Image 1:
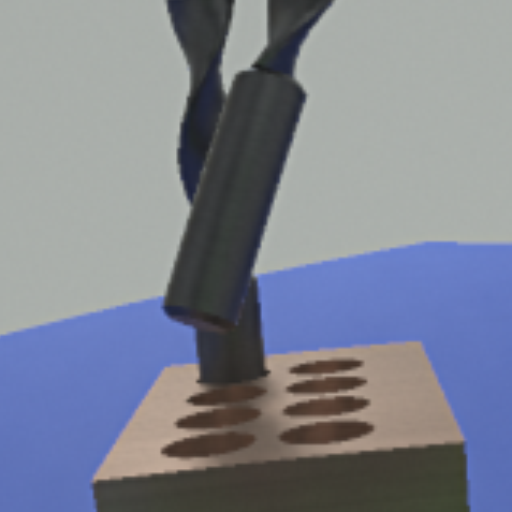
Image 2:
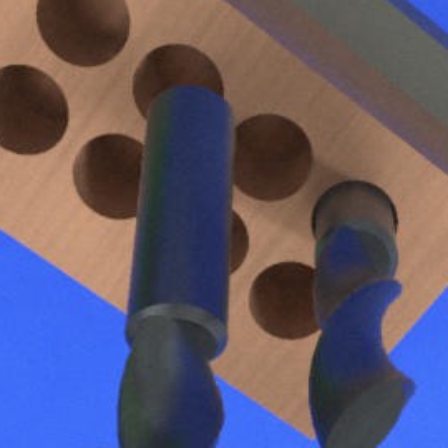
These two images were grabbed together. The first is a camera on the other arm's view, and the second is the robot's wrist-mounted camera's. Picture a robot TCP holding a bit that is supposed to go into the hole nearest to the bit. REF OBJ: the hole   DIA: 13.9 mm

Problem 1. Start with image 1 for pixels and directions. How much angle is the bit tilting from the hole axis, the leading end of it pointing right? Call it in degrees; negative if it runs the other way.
-22
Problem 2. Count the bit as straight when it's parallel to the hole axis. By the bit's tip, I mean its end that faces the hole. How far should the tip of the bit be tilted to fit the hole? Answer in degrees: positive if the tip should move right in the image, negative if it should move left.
+22°
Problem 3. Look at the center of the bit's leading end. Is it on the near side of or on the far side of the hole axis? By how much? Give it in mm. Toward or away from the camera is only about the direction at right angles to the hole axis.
3.3 mm to the far side
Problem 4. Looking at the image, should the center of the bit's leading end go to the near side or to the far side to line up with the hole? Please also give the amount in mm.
3.3 mm to the near side
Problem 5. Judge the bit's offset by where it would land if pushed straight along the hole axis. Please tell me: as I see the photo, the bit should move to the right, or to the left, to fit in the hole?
To the right
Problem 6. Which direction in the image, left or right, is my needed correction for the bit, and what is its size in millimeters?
Right, 1.6 mm
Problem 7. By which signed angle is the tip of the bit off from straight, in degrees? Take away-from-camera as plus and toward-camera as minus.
-16°
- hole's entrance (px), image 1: [218, 418]
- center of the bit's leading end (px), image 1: [197, 324]
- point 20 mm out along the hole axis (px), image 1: [204, 291]
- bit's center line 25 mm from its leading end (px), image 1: [242, 174]
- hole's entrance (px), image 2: [178, 90]
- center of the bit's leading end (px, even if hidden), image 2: [191, 115]
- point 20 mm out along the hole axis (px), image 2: [160, 121]
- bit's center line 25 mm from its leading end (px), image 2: [182, 243]
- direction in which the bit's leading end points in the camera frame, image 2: [-0.03, -0.80, 0.60]
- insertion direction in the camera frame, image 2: [0.00, -0.44, 0.90]
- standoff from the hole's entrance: 14.7 mm
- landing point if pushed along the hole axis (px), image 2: [202, 92]
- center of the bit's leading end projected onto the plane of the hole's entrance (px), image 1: [207, 415]
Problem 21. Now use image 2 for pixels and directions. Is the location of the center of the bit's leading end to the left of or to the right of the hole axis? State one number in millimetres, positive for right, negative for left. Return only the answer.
3.6
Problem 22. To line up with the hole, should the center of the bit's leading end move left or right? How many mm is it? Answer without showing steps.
3.6 mm left
